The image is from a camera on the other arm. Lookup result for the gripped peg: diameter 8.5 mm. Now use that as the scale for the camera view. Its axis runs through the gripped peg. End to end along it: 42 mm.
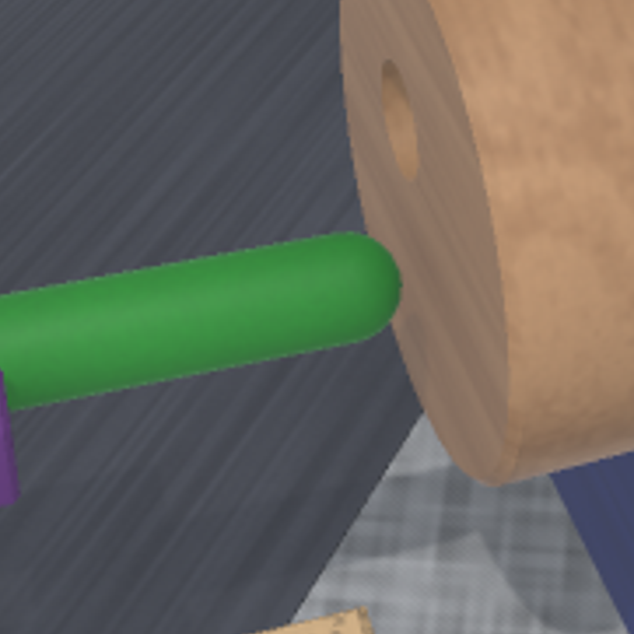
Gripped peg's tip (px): (399, 277)
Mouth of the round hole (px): (399, 120)
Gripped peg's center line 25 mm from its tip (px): (73, 340)
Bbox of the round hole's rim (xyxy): [381, 58, 417, 182]
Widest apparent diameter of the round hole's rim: 126 px
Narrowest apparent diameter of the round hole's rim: 28 px
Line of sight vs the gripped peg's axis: 80°
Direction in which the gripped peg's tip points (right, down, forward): [0.96, -0.14, 0.25]
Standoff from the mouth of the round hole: 2.8 mm
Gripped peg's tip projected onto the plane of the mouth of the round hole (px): (433, 269)
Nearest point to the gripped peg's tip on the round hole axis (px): (365, 127)

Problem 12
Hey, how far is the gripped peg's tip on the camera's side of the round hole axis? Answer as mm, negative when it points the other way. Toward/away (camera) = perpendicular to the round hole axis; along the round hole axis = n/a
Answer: 1.2

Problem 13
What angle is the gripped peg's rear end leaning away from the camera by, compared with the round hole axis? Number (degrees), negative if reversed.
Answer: 2

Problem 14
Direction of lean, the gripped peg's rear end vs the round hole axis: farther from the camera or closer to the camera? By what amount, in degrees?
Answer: Farther, 2°
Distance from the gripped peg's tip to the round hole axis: 11.9 mm
